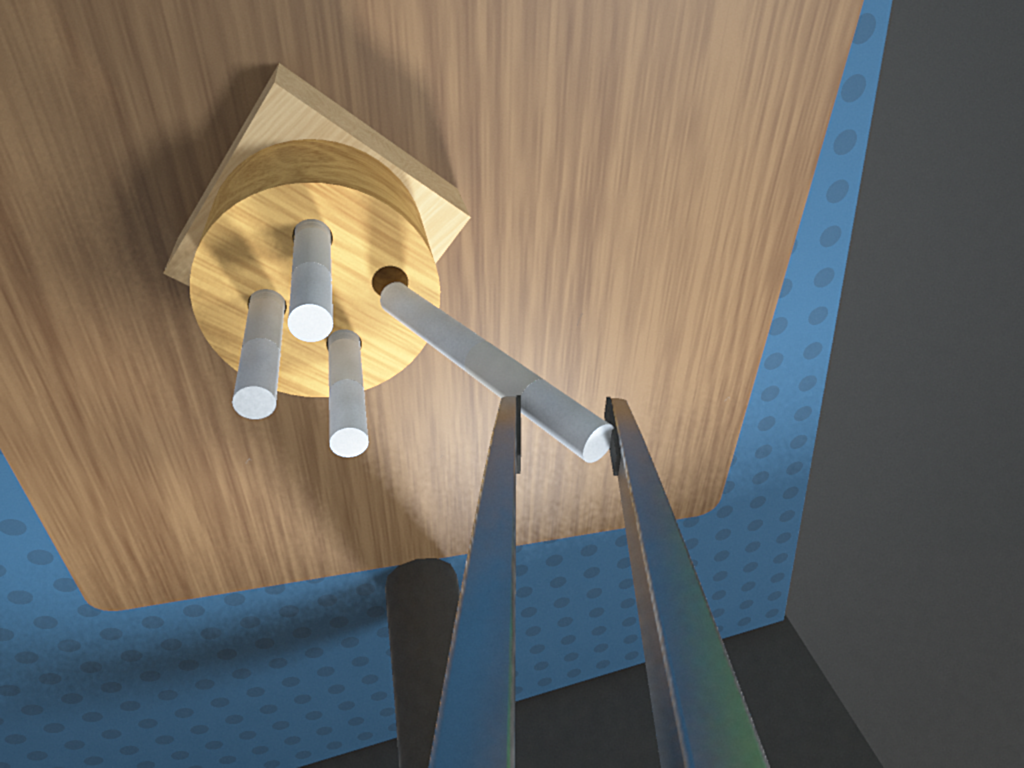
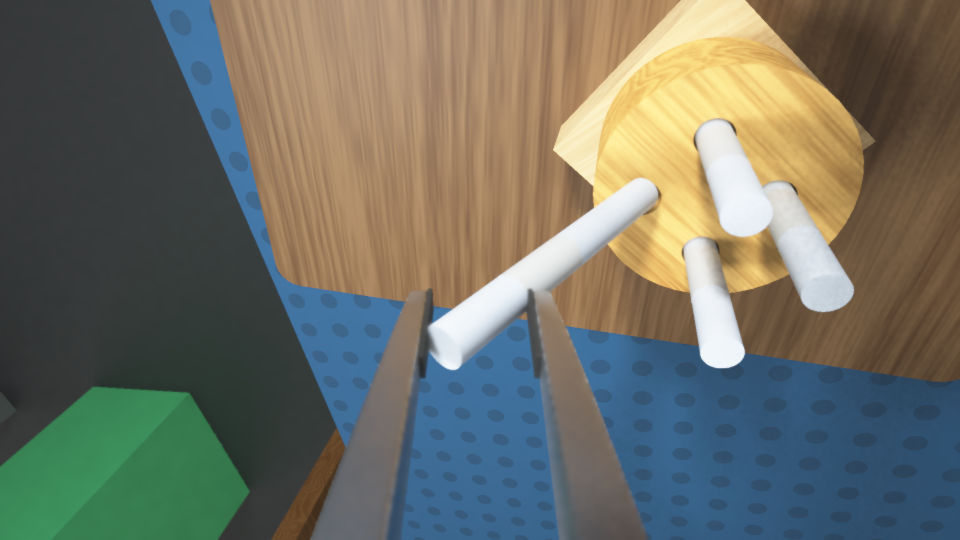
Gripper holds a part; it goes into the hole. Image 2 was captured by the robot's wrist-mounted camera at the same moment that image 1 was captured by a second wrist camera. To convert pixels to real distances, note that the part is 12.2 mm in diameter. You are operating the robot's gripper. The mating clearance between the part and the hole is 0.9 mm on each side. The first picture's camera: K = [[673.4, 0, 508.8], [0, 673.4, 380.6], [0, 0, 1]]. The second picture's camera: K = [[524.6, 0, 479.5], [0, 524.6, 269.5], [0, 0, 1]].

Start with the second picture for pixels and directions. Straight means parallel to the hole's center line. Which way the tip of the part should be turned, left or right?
It should be turned to the left.
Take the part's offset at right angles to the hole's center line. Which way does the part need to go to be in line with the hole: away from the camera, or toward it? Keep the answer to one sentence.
It needs to go away from the camera.
